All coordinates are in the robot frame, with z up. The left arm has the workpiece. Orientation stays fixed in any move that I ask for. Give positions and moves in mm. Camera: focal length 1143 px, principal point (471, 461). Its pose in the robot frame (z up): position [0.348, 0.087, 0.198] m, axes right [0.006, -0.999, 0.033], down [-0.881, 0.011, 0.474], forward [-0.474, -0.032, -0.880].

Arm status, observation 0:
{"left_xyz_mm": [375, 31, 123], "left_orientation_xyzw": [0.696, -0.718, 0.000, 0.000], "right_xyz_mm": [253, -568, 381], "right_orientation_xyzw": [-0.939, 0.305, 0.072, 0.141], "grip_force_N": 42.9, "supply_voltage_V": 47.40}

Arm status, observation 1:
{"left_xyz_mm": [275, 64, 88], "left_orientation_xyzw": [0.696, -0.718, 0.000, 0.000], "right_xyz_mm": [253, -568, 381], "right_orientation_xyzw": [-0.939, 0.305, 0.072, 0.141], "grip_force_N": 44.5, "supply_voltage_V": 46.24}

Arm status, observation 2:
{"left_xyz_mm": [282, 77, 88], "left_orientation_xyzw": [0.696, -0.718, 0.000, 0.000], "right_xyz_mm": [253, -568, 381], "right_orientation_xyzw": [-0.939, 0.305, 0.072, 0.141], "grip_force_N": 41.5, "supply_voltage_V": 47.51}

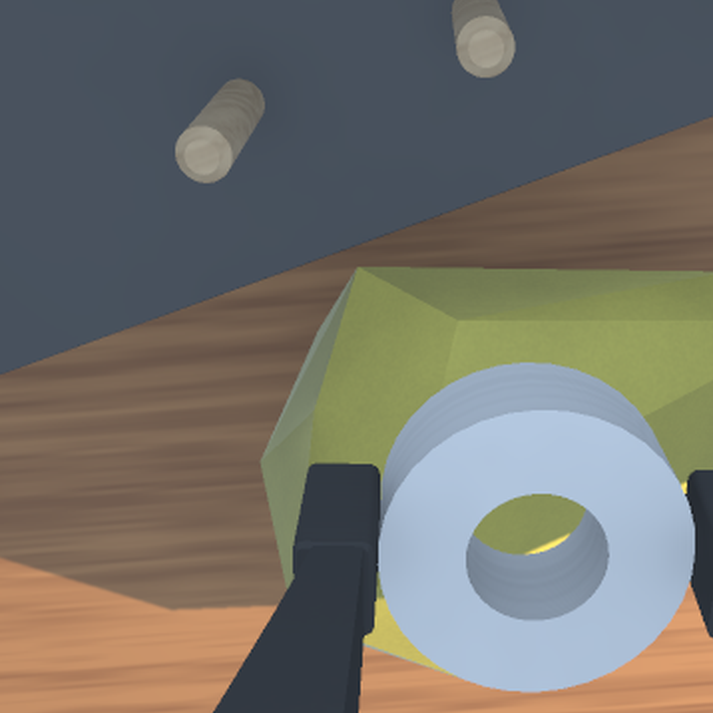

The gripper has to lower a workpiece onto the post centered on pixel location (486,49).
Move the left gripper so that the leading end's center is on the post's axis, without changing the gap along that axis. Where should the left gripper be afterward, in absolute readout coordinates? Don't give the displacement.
[329, 81, 88]
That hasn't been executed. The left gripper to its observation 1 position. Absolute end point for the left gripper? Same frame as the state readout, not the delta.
[275, 64, 88]
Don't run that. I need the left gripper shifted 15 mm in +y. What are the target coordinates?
[282, 92, 88]
